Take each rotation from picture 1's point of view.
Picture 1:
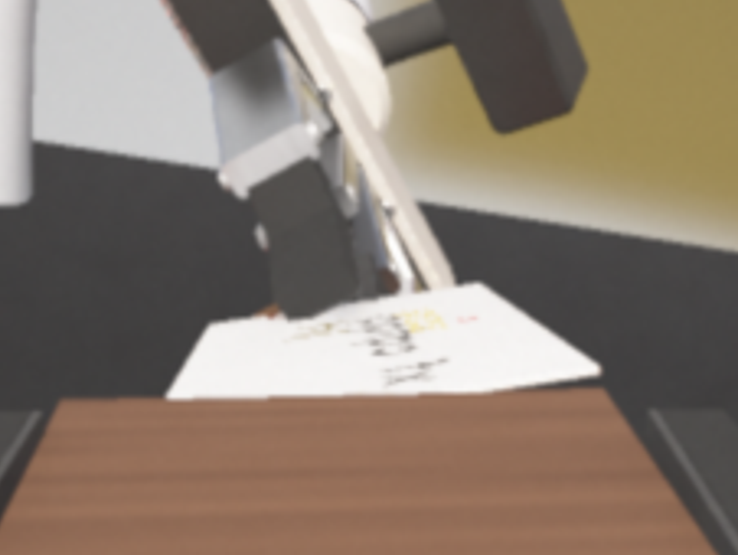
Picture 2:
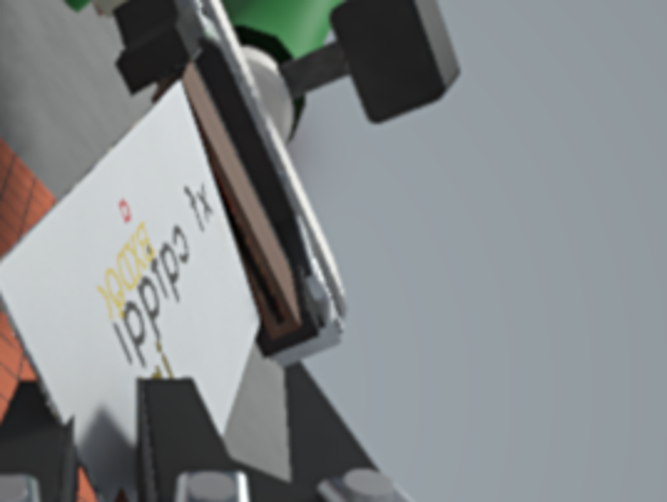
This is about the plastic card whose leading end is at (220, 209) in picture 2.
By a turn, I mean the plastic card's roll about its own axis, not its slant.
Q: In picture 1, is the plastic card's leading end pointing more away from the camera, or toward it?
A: Toward
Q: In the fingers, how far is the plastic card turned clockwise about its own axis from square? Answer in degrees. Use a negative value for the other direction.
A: +22
